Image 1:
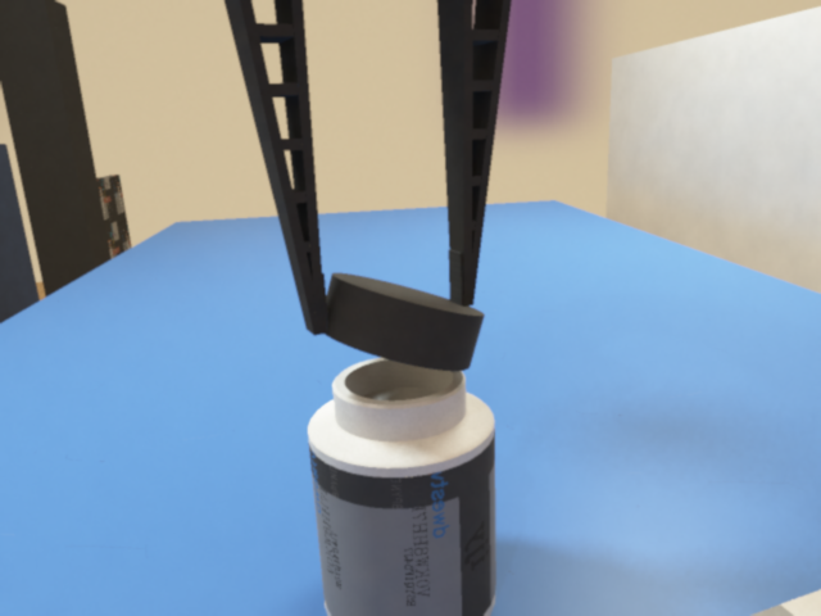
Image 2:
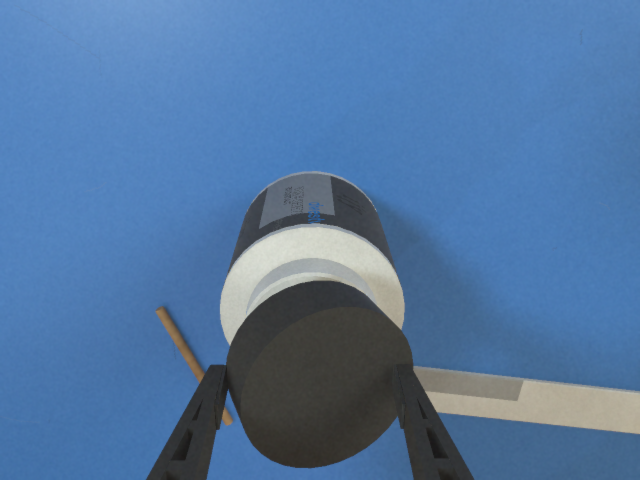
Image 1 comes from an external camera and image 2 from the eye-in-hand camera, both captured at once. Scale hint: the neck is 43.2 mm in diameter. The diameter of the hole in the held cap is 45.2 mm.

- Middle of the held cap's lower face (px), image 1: (394, 345)

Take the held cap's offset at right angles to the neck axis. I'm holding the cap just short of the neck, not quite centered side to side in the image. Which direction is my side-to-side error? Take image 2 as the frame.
Leftward.
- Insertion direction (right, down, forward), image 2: [-0.02, -0.37, 0.93]
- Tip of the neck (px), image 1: (399, 377)
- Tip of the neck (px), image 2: (312, 336)
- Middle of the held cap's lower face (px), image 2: (309, 357)
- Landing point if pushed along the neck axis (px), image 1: (396, 378)
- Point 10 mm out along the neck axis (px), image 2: (312, 354)
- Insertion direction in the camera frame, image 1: [0.04, 0.96, 0.28]

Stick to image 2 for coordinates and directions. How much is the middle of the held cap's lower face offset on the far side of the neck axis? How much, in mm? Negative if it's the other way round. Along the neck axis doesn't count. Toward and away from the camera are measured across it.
0
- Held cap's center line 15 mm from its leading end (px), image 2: (328, 386)
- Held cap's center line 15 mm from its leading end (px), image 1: (406, 300)
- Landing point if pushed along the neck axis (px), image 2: (309, 337)

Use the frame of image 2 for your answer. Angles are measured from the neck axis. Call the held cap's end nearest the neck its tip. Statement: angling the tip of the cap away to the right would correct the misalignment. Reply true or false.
true

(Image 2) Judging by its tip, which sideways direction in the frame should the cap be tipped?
Right
